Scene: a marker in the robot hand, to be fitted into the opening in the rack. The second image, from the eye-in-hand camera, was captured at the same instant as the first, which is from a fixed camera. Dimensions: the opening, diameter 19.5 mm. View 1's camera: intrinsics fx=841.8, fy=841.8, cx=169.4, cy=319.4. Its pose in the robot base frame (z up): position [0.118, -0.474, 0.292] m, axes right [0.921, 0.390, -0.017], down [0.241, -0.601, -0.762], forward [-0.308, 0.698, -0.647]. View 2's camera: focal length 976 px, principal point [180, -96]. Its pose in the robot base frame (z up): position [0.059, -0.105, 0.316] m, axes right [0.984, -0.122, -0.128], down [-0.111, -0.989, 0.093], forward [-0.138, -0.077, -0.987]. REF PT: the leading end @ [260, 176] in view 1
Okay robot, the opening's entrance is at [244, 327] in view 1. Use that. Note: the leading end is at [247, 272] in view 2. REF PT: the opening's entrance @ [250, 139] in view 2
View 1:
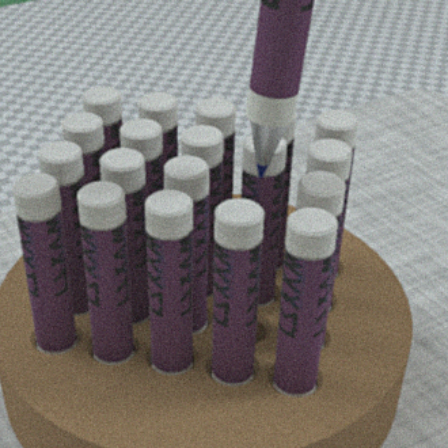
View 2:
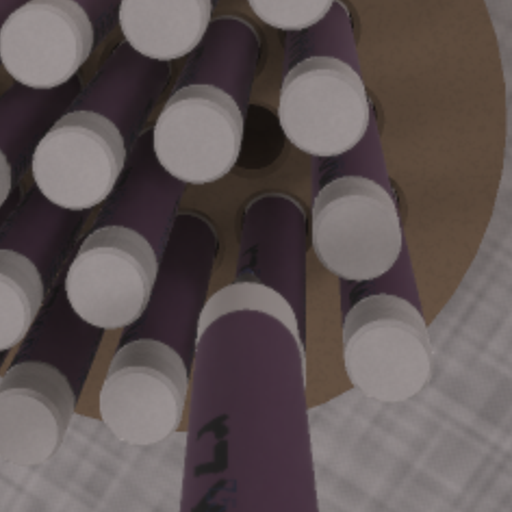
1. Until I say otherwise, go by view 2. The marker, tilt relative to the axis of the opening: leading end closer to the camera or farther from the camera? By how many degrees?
4° farther
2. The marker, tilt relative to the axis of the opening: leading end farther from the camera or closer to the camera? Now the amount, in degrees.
4° farther
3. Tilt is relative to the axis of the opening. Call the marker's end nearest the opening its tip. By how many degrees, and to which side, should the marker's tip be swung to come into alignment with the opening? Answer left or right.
3 degrees, right
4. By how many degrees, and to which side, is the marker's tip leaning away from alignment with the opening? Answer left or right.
3 degrees, left
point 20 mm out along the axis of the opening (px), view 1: [246, 292]
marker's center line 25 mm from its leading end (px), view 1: [269, 117]
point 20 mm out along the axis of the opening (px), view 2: [246, 163]
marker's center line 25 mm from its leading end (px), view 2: [247, 329]
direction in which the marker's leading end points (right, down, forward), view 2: [0.07, -0.04, 1.00]
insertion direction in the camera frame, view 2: [0.13, -0.09, 0.99]
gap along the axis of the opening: 80 mm
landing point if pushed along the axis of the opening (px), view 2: [264, 143]
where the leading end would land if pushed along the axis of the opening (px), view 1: [251, 331]
